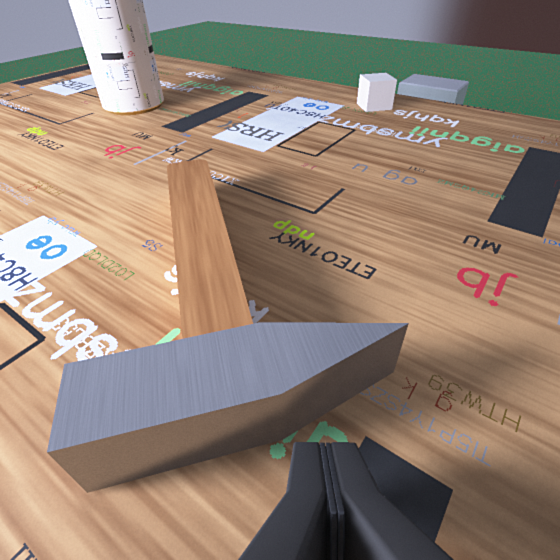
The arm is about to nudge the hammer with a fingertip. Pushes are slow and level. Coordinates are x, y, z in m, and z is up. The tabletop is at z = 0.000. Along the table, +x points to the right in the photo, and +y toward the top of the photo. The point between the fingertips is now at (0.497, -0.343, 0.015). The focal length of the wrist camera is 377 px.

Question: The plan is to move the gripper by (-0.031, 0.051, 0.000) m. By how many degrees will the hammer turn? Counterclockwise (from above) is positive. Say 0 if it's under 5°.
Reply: 32

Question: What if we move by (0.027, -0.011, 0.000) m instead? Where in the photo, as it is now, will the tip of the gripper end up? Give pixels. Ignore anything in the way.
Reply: (424, 512)
